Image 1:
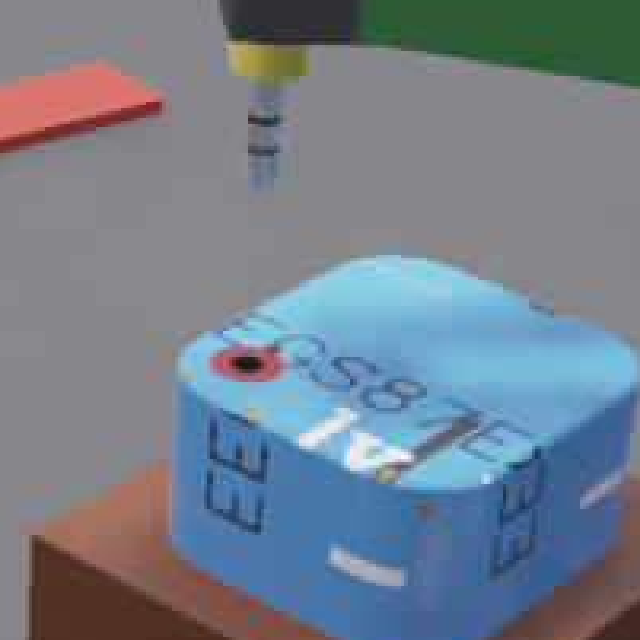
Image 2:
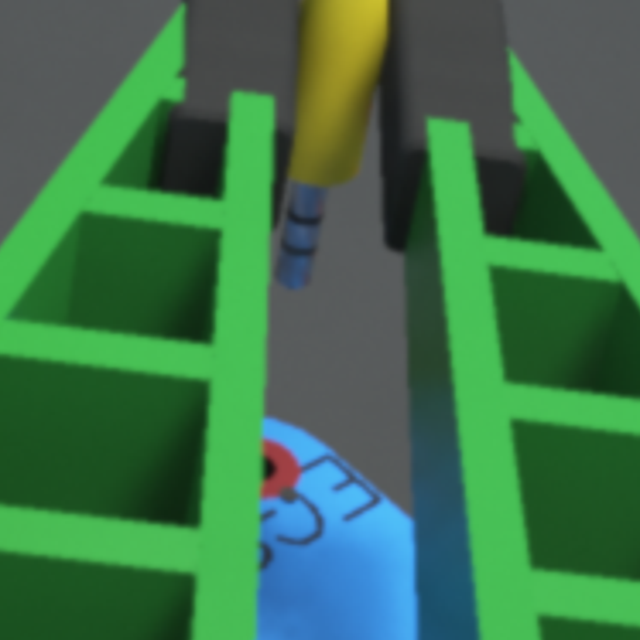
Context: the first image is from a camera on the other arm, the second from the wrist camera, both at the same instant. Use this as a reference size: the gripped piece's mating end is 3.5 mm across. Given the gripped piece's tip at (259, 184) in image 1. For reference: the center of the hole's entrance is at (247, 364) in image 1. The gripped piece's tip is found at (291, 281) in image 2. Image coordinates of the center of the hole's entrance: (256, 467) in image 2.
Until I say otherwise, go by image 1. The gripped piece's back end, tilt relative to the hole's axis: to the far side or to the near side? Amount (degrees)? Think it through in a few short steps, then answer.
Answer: Leading end at (259, 184)
10 mm back along its center line: (266, 100)
If it were straight, that would be at (266, 100)
The difference has a component of 0.0 px to the far side
At about 3.65 px/mm, that's 0.0 / 3.65 = 0.0 mm
Its back end leans asin(0.0 / 10) = 0° that way
So: 0 degrees
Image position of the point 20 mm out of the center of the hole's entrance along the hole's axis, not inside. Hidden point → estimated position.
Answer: (259, 207)
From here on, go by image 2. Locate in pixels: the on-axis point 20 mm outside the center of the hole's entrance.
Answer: (287, 306)
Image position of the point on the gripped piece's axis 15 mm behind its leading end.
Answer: (316, 151)
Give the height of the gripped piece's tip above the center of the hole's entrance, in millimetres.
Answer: 22.8
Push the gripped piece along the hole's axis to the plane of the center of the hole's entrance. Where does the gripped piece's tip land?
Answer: (256, 465)
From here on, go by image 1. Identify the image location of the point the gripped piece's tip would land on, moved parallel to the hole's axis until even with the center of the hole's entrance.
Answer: (245, 364)
